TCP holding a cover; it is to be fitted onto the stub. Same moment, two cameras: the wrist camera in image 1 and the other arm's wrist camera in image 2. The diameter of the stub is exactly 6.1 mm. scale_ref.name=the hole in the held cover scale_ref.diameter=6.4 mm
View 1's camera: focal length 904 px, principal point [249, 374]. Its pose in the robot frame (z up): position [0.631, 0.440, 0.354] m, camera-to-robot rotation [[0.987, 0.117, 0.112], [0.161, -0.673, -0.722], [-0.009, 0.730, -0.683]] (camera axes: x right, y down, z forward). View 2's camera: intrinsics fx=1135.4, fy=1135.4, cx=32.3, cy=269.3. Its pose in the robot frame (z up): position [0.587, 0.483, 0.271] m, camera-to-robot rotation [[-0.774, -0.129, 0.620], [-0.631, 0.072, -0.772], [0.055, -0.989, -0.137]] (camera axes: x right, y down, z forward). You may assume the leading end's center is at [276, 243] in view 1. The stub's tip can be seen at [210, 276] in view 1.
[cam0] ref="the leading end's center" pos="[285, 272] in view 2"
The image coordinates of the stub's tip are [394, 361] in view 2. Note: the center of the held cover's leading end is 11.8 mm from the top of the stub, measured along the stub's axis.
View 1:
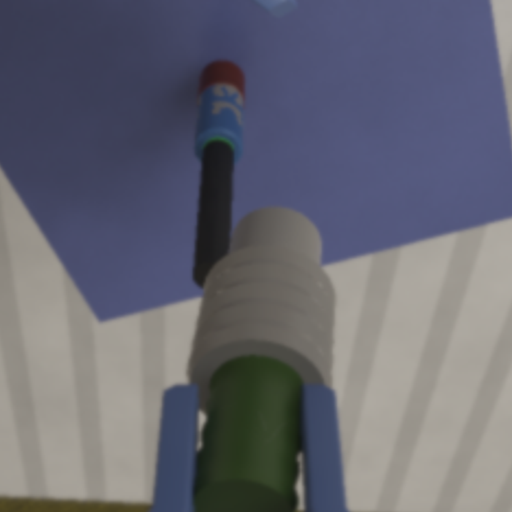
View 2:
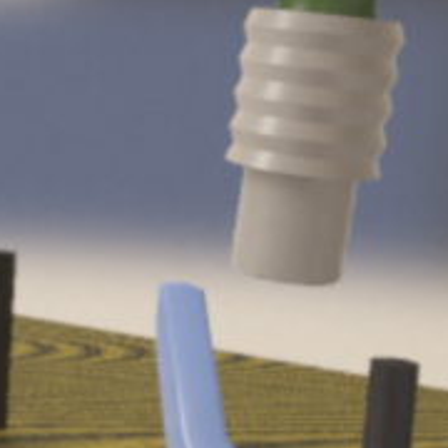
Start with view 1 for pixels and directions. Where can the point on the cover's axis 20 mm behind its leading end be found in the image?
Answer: [264, 337]
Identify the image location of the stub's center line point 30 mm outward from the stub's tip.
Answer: [202, 416]
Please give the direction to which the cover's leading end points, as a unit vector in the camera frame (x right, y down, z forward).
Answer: [0.10, -0.69, 0.72]
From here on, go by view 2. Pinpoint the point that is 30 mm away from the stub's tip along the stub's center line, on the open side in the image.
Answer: [419, 123]
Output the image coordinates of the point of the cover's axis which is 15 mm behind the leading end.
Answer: [305, 145]
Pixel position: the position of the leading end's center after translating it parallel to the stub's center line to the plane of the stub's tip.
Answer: [276, 370]
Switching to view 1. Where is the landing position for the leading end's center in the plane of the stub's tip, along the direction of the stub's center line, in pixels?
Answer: [275, 194]
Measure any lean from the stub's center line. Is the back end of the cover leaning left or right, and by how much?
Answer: Left, 5.0°
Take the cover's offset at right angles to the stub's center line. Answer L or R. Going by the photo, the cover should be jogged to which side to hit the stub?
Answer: L
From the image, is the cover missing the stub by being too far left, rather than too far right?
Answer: No
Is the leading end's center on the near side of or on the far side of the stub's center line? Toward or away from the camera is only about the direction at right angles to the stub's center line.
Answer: near side
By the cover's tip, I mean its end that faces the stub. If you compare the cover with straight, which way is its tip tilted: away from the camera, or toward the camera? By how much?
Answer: Away from the camera, 3.0 degrees
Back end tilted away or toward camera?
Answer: toward
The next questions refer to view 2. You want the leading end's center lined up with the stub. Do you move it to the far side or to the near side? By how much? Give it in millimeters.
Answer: far side, 13.4 mm
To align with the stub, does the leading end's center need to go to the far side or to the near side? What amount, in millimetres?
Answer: far side, 13.4 mm
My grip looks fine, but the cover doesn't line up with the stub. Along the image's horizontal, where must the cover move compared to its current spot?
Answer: To the right of it.
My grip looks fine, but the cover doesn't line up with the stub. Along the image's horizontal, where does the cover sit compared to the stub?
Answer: To the left of it.
